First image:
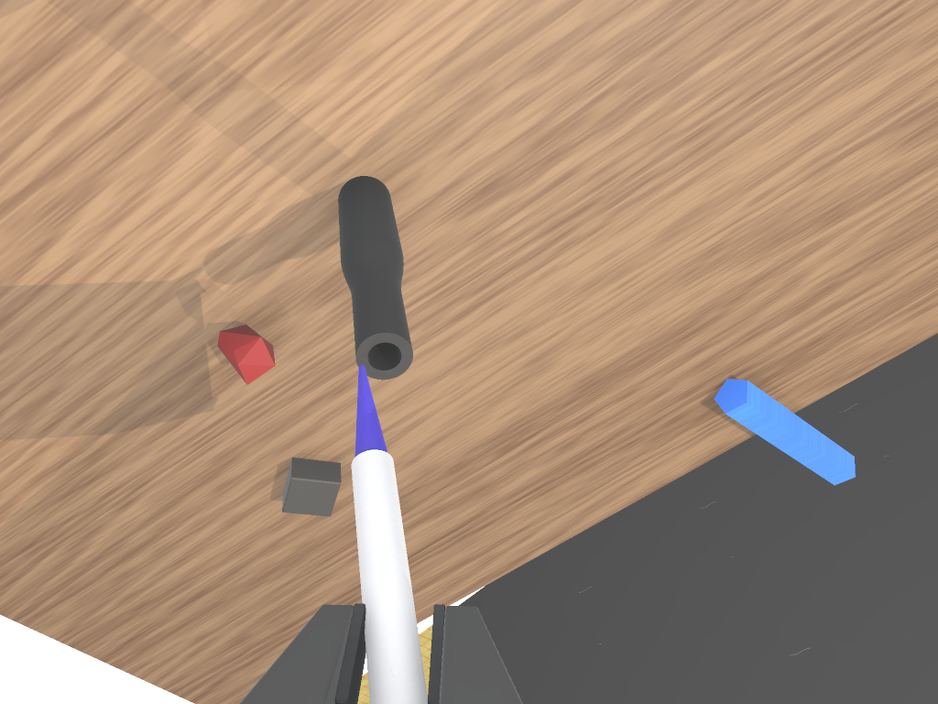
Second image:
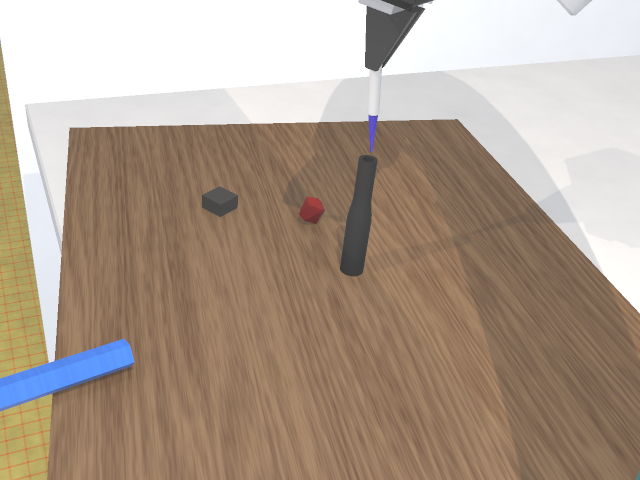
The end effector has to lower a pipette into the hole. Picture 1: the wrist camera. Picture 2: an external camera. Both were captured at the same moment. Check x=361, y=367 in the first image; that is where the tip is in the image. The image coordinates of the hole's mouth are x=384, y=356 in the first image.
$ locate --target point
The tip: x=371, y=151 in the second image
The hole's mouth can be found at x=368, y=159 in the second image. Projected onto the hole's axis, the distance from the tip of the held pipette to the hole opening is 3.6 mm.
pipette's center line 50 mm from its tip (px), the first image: x=382, y=552
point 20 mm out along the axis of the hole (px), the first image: x=391, y=410
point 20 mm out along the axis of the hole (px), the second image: x=372, y=133
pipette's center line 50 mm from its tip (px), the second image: x=374, y=85
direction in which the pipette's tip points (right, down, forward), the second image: [-0.01, 0.84, 0.54]
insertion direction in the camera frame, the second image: [-0.09, 0.83, 0.55]
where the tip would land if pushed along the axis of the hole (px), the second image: x=370, y=156
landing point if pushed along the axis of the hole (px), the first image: x=360, y=358
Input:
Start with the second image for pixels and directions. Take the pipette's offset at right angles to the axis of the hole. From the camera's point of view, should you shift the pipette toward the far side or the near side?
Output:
The near side
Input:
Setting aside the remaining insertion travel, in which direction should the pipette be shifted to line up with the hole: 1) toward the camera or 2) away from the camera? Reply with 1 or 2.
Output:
1
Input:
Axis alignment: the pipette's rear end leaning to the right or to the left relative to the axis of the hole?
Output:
left
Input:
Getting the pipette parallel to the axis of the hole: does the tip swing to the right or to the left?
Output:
left
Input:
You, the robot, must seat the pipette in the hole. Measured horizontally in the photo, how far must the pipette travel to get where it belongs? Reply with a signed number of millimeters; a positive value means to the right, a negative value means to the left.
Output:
-1.3 mm
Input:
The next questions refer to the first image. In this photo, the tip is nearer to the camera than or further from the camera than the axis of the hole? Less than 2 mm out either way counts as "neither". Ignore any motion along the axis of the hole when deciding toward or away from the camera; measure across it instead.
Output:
neither
